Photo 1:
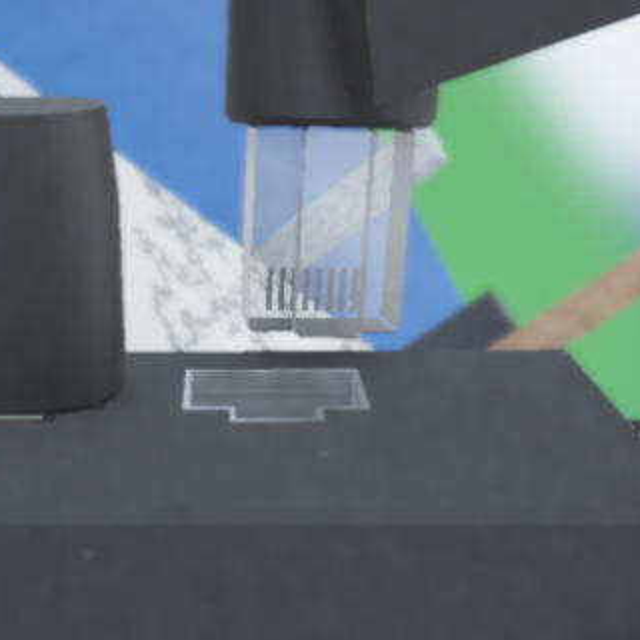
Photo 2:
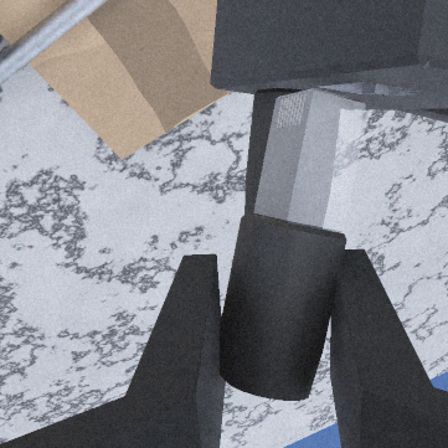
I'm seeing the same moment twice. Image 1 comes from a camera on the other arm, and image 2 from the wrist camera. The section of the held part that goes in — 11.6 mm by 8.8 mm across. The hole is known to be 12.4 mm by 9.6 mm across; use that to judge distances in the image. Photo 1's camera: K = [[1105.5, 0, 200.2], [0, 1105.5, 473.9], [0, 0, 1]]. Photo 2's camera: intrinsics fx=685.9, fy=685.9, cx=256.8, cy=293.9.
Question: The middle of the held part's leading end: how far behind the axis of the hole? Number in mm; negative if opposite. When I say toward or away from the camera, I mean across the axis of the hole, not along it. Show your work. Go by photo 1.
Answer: Photo 1: tip at [316, 324], hole at [273, 388]
Photo 2: tip at [319, 98], hole at [362, 88]
Let g be the gap along the axis, d the offset away from photo 1's camera, and s the offset to the right in photo 1
s ≈ 3.1 mm
In photo 1 it looks 5.1 mm out along the axis: 0.94 g + 0.35 d - 0.01 s = 5.1
In photo 2 it looks -4.9 mm across the axis (right is positive): -0.82 d + 0.57 s = -4.9
Solving: g = 2.4 mm, d = 8.1 mm
=> +8.1
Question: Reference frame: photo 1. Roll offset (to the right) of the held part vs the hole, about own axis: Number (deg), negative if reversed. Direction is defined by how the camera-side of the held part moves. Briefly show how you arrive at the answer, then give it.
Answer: Across its tip, its midline runs from [243, 323] to [389, 325]
Matched to the hole, that would run from [243, 322] to [390, 327]
So it's rolled about 4° to the right
=> +4
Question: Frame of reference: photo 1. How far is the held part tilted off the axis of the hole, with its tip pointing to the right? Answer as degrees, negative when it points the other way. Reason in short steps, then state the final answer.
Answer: Tip at [316, 324]
20 mm back along its center line: [333, 54]
If it were straight, that would be at [326, 55]
The difference has a component of 7.3 px to the right
At about 13.9 px/mm, that's 7.3 / 13.9 = 0.5 mm
Its tail end leans asin(0.5 / 20) = 1° that way, so its tip points to the left
=> -1
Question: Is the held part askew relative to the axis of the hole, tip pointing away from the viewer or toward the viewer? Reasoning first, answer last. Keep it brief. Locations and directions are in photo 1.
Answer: If it were straight, the held part would be seen about 73° from end-on
It's seen about 79° from end-on
Its tail end leans 79 - 73 = 6° away from the viewer, so its tip points toward the viewer
=> toward
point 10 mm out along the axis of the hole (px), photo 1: [276, 254]
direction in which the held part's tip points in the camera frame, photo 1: [-0.03, 0.95, 0.32]
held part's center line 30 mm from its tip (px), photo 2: [269, 342]
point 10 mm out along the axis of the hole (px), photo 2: [352, 167]
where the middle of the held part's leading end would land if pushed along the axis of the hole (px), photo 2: [321, 77]
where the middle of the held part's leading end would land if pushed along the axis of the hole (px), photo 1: [315, 353]
